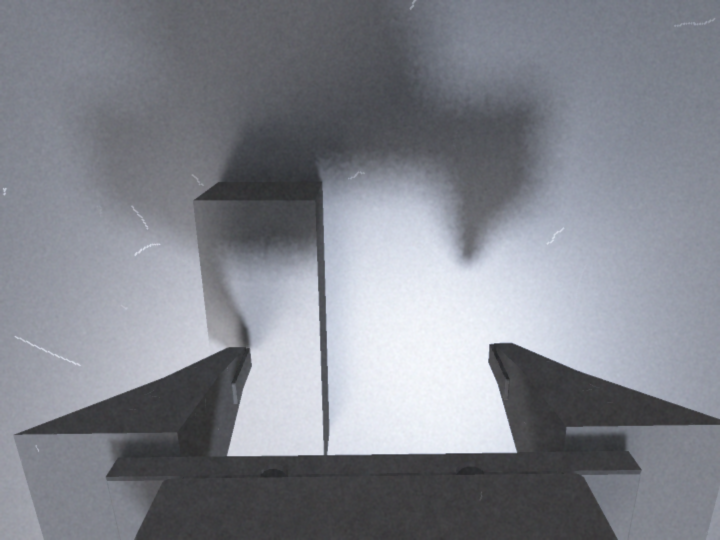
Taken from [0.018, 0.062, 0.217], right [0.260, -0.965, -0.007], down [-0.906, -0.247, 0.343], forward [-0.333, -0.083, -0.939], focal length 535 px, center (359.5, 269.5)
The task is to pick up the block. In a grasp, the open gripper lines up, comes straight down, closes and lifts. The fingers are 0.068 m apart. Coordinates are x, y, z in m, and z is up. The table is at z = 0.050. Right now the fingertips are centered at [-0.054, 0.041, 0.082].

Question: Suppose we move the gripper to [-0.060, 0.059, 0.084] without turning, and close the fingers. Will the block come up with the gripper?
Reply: No

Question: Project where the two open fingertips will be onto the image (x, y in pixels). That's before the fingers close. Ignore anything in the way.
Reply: [182, 362] and [422, 358]

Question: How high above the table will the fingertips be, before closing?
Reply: 0.034 m

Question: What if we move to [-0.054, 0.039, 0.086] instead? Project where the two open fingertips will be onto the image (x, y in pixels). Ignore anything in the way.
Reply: [254, 364] and [498, 360]
